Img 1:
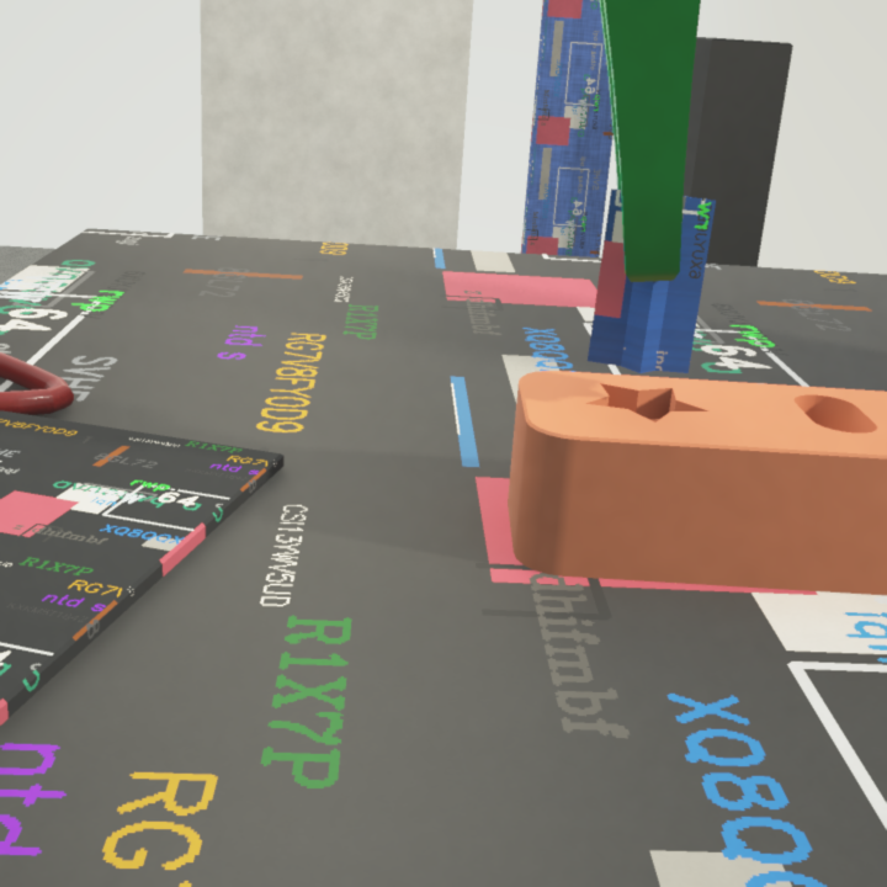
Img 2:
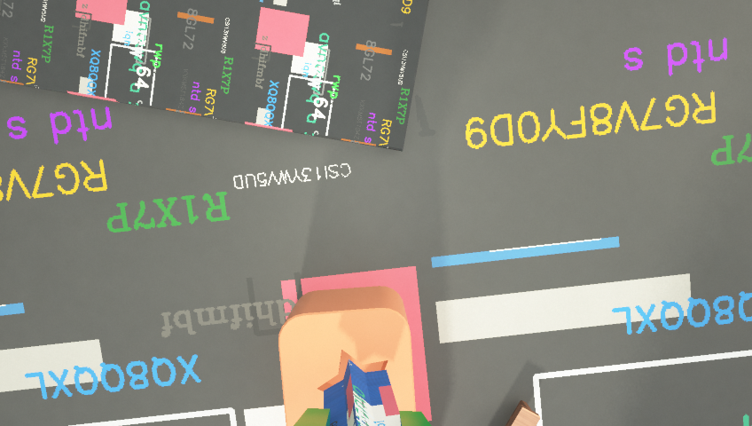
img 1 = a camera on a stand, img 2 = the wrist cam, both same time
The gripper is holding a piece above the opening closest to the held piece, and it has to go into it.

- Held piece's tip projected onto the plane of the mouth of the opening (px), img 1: (632, 399)
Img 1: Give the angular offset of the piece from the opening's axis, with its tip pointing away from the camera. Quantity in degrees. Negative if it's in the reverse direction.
-7
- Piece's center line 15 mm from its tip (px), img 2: (362, 419)
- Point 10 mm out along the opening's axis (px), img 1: (650, 352)
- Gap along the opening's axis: 7.2 mm
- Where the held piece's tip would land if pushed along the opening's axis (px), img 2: (358, 378)
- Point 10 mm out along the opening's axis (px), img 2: (356, 402)
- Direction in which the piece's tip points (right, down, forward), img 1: [-0.11, 0.97, 0.24]
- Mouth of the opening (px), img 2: (357, 385)
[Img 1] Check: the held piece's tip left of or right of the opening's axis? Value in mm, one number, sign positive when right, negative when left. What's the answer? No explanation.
-2.4
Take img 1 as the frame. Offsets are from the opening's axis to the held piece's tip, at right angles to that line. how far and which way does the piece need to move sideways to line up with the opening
2.4 mm right
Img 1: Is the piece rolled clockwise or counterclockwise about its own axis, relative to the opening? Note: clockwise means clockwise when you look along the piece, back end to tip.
Clockwise
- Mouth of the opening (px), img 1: (644, 401)
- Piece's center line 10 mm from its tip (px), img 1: (644, 313)
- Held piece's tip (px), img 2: (358, 389)
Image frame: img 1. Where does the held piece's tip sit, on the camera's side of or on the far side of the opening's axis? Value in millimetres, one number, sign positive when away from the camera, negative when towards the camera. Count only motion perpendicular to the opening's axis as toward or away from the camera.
0.3
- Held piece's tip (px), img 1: (636, 364)
